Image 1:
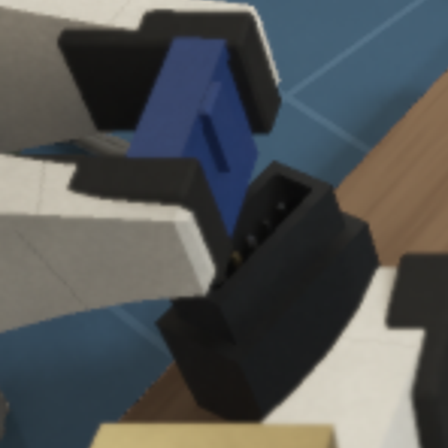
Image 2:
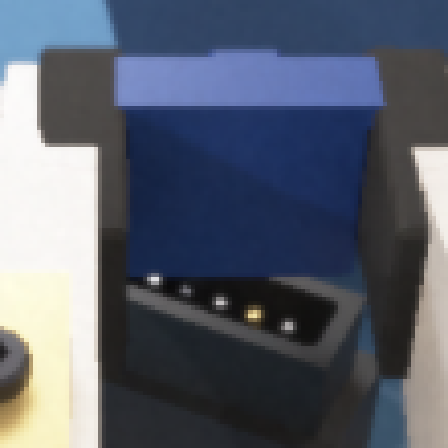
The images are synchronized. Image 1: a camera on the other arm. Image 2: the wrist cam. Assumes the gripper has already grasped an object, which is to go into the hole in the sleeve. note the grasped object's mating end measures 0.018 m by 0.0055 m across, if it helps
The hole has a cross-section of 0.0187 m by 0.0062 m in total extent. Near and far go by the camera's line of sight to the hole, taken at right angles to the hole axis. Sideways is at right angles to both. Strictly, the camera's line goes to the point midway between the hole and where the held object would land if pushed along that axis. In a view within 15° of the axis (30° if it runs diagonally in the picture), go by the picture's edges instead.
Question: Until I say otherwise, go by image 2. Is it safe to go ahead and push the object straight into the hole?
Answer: No. Turn the object 26° clockwise, as seen from its rear end. Shift the object 1 mm left and 2 mm away from the camera. Then guide it straight in.
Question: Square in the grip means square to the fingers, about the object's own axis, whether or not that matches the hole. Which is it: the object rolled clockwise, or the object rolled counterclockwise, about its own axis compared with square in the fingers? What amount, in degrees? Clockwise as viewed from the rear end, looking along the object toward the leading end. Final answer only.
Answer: 0°
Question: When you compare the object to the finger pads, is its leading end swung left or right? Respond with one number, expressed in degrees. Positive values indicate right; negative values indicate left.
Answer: 0
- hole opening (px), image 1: (247, 229)
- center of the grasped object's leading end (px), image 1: (219, 205)
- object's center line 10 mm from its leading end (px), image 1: (195, 142)
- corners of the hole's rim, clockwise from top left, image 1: (275, 172), (314, 188), (217, 291), (177, 272)
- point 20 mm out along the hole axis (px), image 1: (199, 109)
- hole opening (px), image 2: (221, 289)
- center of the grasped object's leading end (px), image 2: (237, 255)
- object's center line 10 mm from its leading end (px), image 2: (243, 156)
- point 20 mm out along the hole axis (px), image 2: (242, 90)
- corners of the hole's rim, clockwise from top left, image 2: (133, 231), (341, 302), (314, 349), (101, 275)
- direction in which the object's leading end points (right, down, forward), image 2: [0.00, 0.77, 0.64]
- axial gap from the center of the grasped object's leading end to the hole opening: 5 mm
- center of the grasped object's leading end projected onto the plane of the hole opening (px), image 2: (231, 303)
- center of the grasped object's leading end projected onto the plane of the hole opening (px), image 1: (231, 234)
